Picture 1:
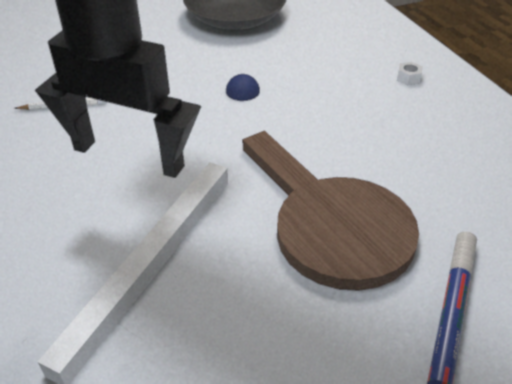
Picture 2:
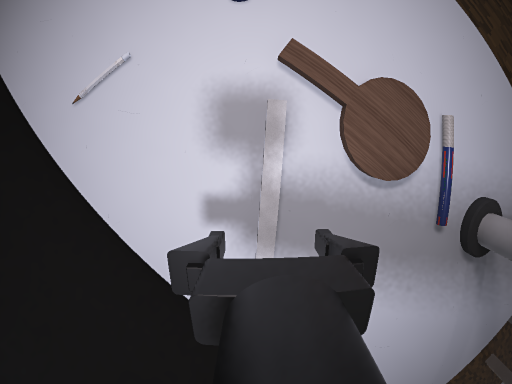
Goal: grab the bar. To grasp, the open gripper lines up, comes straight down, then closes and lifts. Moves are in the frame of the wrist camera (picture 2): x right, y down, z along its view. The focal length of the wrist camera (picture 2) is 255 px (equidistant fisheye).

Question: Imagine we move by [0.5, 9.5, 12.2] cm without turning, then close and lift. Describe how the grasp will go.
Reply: It's held firmly, and lifts cleanly.
